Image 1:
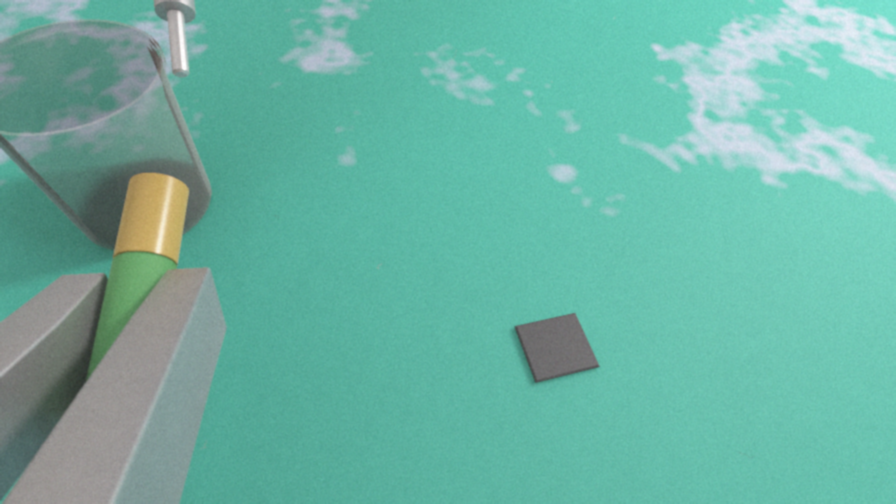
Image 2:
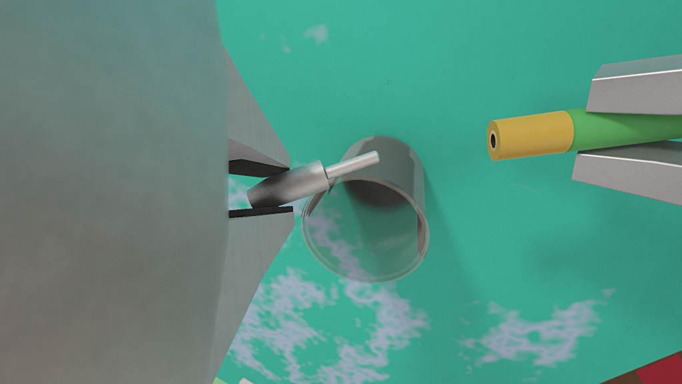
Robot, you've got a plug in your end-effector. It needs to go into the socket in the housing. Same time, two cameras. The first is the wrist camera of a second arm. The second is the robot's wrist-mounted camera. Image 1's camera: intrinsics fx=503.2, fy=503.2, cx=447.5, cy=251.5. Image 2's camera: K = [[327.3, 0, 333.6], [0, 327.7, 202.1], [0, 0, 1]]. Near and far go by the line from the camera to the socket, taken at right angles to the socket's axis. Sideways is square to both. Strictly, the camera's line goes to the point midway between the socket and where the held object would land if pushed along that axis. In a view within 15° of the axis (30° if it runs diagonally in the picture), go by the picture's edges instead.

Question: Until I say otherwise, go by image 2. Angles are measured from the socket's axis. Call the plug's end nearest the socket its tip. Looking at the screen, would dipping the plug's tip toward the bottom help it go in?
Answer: Yes

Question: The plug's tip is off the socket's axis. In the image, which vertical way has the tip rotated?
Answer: Up

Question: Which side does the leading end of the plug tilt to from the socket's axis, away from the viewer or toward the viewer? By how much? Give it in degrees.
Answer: Away, 12 degrees

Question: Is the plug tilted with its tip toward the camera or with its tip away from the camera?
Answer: It's tilted 12° with its tip away from the camera.

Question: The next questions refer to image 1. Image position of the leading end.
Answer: (180, 74)

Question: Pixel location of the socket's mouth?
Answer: (159, 187)

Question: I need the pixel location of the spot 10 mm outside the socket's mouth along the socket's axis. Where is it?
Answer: (166, 152)

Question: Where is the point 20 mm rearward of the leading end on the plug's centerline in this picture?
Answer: (174, 6)

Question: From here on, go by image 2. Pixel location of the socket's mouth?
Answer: (493, 140)

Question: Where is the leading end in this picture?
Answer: (378, 155)

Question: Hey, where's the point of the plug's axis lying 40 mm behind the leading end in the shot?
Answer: (259, 196)

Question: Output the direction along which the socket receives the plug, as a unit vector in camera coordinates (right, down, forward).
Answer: [0.98, -0.11, -0.16]

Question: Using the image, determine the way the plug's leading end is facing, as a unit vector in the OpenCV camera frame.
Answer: [0.95, -0.33, 0.02]

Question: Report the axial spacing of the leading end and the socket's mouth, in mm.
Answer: 34.6 mm

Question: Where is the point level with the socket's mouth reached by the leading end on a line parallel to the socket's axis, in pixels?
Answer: (493, 140)

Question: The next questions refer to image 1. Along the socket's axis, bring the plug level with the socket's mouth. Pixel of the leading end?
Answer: (159, 187)
